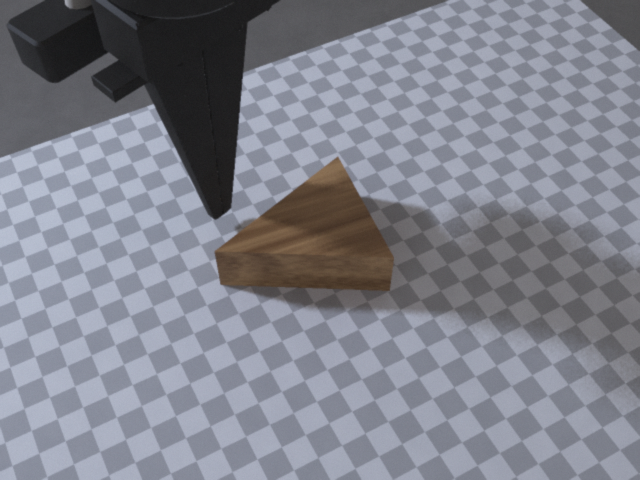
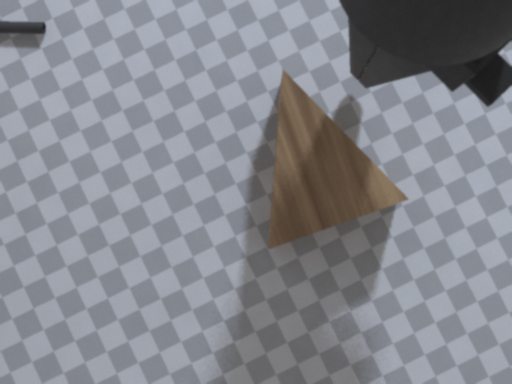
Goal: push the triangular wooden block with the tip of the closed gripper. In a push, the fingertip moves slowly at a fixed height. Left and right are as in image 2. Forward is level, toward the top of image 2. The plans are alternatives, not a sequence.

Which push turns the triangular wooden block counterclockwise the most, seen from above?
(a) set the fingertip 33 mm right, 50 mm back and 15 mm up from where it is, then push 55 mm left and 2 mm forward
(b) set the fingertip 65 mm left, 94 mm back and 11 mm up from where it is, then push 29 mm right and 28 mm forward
(b)

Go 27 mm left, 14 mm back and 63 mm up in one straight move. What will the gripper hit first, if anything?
Nothing

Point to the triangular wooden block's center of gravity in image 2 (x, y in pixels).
[317, 174]
